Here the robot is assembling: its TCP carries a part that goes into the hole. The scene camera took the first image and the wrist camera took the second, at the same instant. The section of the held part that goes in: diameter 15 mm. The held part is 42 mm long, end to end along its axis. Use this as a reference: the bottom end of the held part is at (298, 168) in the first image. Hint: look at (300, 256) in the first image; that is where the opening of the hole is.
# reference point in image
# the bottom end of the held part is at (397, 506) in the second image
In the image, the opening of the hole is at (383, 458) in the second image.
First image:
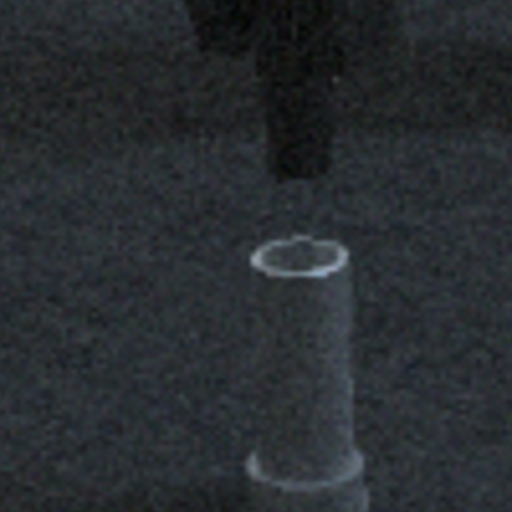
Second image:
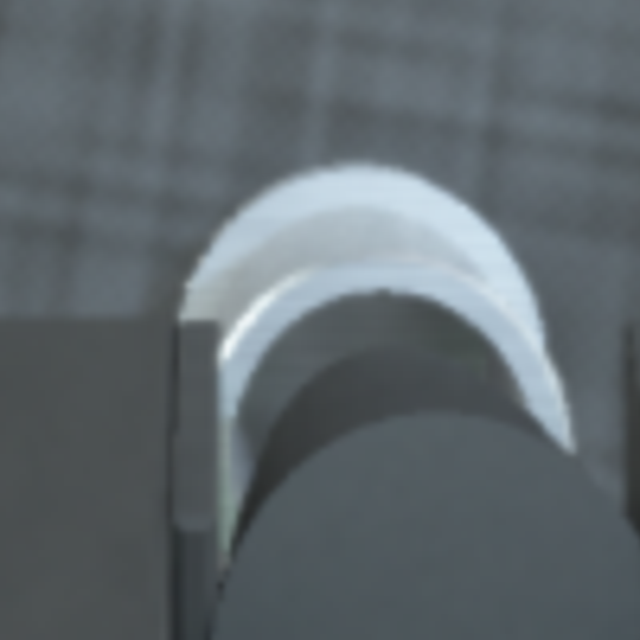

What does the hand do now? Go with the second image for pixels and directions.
It's lined up and straight, so push it straight in.
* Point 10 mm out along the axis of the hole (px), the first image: (299, 206)
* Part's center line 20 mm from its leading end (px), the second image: (416, 574)
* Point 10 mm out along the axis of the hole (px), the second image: (391, 484)
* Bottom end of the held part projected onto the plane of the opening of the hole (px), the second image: (384, 458)
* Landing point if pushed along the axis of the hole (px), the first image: (300, 256)
